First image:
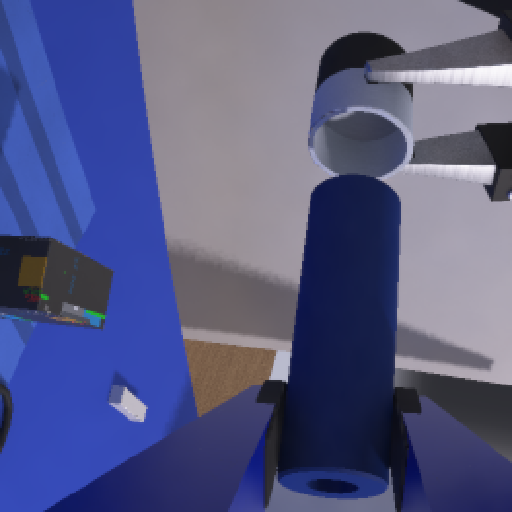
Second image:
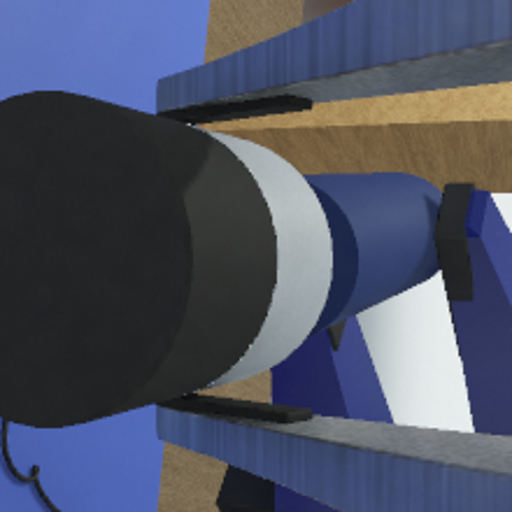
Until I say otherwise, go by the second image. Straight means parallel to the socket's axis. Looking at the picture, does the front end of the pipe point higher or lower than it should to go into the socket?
lower
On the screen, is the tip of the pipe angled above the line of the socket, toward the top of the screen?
No
